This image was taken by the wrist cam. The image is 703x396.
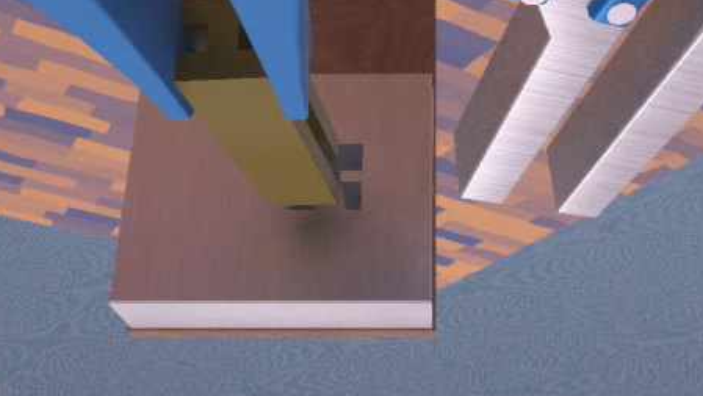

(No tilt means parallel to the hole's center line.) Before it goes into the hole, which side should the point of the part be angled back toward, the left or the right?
It should be angled back toward the left.
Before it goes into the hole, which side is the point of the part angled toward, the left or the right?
It's angled toward the right.
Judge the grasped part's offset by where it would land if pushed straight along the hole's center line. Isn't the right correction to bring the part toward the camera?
No
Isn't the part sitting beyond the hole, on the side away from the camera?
No
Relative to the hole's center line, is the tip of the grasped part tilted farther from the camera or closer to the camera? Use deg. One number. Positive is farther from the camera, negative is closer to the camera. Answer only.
5
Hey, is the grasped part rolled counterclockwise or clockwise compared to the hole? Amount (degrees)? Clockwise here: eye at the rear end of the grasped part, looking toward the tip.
0°
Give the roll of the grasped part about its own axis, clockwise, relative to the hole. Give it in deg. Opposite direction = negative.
0
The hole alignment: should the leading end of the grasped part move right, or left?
right
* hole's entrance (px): [325, 176]
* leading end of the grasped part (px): [303, 172]
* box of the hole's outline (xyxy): [286, 143, 363, 209]
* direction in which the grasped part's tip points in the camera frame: [0.09, 0.29, 0.95]
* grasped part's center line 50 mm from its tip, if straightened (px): [267, 38]
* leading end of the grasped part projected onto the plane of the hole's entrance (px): [309, 195]
